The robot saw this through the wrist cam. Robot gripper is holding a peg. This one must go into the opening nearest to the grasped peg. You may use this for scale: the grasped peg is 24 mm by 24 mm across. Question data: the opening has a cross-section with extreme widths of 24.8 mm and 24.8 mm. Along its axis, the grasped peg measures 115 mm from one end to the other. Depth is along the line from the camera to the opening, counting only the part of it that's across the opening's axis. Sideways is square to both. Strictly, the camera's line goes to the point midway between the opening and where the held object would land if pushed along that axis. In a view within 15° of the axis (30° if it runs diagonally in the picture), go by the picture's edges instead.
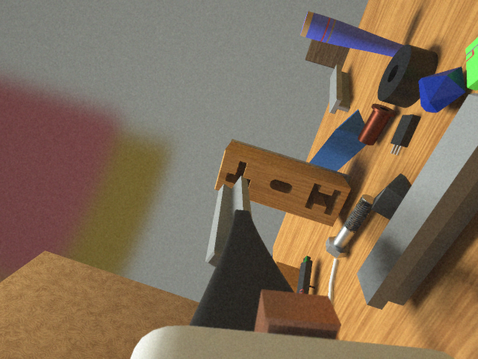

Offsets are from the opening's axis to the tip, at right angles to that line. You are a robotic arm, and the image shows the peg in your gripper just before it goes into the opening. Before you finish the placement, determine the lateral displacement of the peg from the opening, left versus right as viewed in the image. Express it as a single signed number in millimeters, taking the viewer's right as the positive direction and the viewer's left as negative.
+2 mm

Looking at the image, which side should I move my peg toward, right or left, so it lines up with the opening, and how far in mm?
Left, 2 mm

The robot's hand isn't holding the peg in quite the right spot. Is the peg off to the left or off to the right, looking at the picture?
It's off to the right.

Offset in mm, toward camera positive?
-5 mm

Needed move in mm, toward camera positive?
5 mm

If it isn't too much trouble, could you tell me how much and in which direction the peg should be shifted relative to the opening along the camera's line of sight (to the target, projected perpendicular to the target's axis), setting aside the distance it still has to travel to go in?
5 mm toward the camera

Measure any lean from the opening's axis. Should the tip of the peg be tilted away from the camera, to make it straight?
No

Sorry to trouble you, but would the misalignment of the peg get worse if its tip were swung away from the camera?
Yes

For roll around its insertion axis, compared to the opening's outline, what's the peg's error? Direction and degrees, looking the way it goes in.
Clockwise 19°

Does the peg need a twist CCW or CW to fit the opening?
It needs a 19° twist CCW.

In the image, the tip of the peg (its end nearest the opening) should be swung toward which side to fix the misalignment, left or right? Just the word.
right

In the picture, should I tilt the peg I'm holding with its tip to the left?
No
